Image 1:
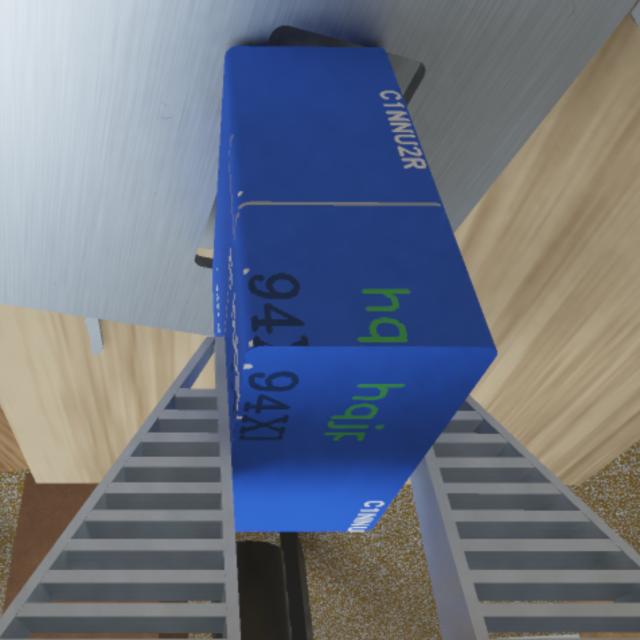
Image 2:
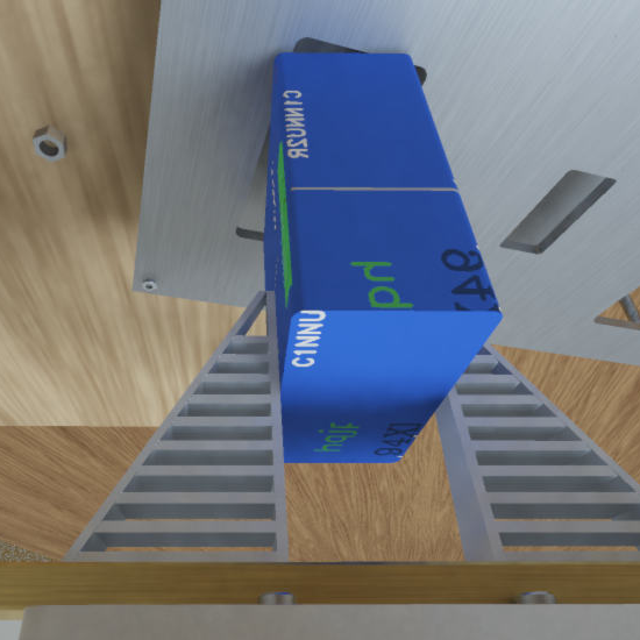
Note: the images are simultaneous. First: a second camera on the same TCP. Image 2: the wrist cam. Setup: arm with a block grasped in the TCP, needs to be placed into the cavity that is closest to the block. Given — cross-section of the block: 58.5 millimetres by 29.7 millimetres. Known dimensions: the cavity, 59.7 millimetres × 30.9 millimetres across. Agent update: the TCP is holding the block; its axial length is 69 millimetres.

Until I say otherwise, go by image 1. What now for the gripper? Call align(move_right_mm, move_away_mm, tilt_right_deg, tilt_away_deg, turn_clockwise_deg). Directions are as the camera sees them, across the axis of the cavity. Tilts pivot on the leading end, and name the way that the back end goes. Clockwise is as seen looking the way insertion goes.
align(1.9, 0.3, 0, 0, 13)
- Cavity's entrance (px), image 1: [292, 180]
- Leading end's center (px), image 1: [284, 184]
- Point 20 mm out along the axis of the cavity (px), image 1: [302, 243]
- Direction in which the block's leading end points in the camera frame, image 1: [0.00, -0.83, 0.56]
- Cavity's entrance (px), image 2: [317, 166]
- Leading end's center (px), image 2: [325, 168]
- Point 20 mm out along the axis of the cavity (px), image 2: [324, 219]
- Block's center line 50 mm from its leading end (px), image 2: [347, 324]
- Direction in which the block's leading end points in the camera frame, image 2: [0.00, -0.83, 0.56]
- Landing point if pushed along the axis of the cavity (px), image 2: [324, 165]
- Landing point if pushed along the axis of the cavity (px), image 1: [283, 181]
